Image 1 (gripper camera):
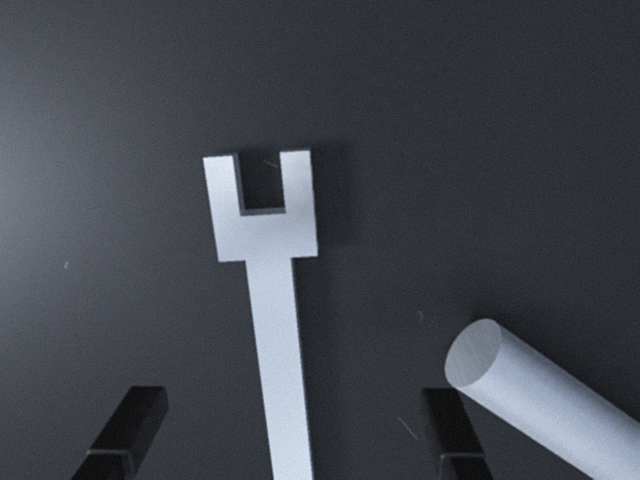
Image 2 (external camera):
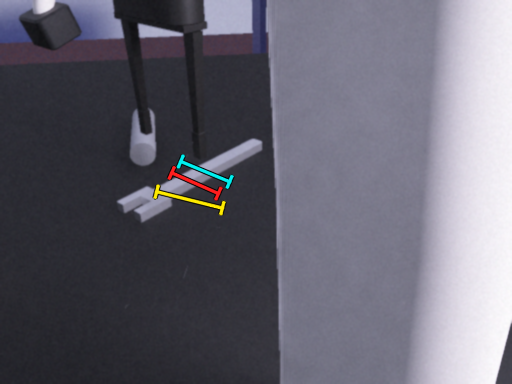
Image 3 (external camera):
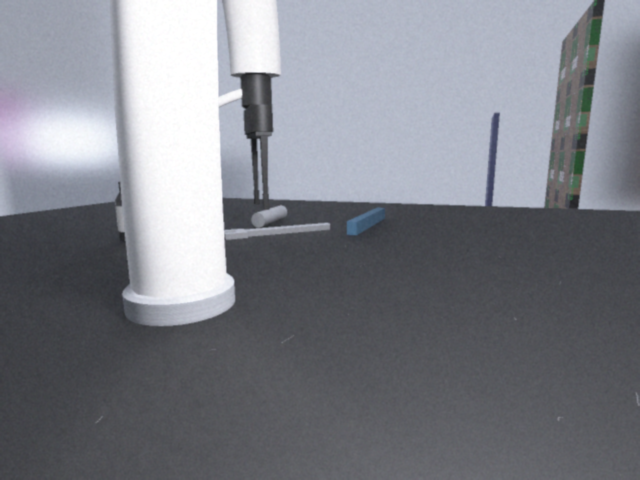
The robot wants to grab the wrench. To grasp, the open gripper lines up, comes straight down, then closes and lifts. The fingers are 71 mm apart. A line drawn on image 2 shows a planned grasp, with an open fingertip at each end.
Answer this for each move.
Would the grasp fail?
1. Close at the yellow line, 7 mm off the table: Yes
